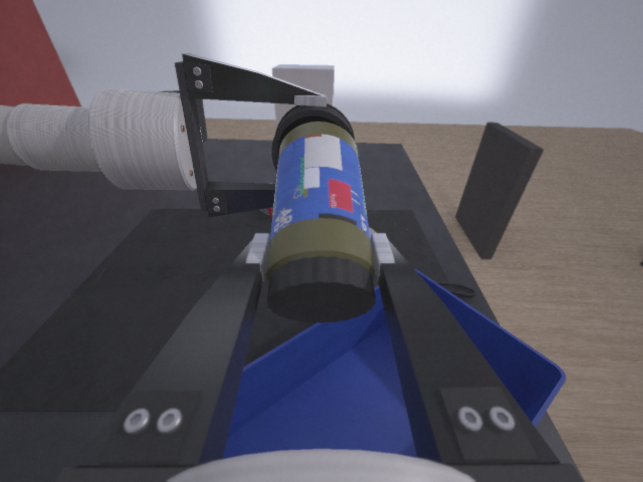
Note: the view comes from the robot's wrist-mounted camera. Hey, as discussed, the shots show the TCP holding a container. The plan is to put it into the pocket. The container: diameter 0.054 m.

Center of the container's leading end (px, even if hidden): (318, 155)
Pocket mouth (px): (314, 155)
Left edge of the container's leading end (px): (282, 154)
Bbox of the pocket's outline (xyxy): [276, 116, 351, 189]
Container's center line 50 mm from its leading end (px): (319, 209)
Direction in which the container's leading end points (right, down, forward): [-0.02, -0.82, 0.57]
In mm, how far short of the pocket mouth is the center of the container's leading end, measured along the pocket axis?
Can't tell exactly from this far: roughly 23 to 49 mm. A closer look would settle it.
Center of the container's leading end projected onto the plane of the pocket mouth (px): (318, 141)
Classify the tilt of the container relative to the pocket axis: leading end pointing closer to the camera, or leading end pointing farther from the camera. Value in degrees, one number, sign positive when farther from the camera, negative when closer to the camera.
-21
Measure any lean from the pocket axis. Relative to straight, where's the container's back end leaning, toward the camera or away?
It's leaning away from the camera.
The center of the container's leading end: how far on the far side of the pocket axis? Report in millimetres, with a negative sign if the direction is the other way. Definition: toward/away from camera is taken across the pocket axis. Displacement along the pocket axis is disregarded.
-12.2
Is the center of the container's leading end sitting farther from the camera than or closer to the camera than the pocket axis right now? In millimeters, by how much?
Closer, 12.2 mm
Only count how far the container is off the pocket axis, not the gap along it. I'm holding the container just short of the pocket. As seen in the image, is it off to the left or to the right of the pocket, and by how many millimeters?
To the right, 3.2 mm
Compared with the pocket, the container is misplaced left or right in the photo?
Right
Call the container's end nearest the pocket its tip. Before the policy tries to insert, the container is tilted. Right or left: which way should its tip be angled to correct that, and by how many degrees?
Right, 2 degrees
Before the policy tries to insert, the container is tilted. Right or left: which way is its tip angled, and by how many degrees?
Left, 2 degrees
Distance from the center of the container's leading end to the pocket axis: 12.6 mm
